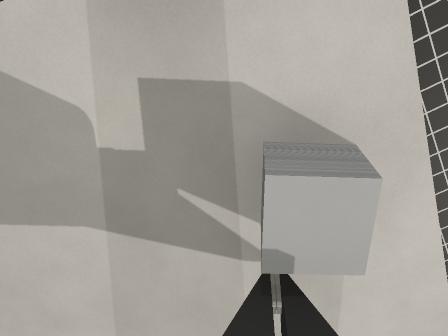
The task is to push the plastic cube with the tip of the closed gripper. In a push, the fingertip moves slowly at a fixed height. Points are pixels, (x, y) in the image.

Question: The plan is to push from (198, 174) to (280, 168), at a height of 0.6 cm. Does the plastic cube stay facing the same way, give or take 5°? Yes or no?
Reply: No
